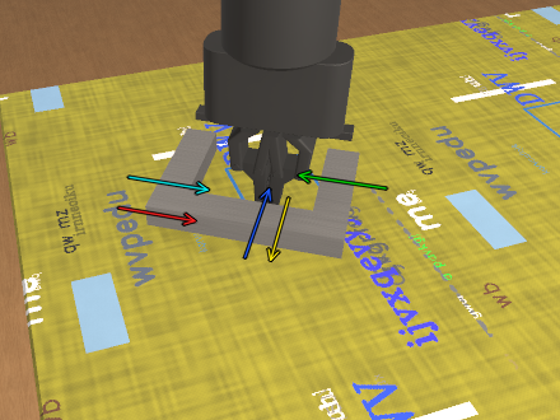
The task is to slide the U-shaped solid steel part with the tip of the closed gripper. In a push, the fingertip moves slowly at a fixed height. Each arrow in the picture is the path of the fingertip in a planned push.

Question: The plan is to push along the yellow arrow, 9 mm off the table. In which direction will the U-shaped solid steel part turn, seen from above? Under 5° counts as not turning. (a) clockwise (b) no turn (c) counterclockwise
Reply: a
